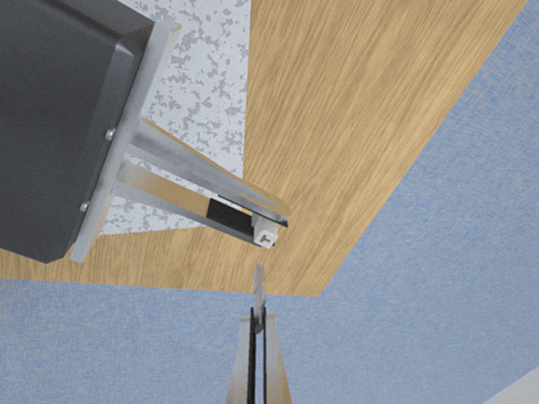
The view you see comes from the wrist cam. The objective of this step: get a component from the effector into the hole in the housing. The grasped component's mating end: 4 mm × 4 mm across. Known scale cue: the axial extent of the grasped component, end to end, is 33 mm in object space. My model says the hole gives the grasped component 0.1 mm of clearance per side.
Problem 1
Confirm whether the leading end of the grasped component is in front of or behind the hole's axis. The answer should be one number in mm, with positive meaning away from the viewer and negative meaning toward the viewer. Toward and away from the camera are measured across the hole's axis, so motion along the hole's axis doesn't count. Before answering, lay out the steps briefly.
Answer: Leading end at (259, 267), hole at (265, 239)
Gap along the axis ≈ 3.7 mm
Pushed straight in, it lands at (259, 261)
Its miss has a component of 22.1 px away from the viewer
Scale that way ≈ 1.77 px/mm
Offset = 22.1 / 1.77 = 12.5 mm
Answer: 12.5
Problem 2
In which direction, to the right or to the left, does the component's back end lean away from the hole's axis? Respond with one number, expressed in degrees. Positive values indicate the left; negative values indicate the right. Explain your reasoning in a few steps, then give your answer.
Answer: Leading end at (259, 267)
30 mm back along its center line: (259, 321)
If it were straight, that would be at (259, 321)
The difference has a component of 0.1 px to the left
At about 2.68 px/mm, that's 0.1 / 2.68 = 0.0 mm
Its back end leans asin(0.0 / 30) = 0° that way
Answer: 0
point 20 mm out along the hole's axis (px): (266, 270)
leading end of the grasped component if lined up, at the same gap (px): (265, 245)
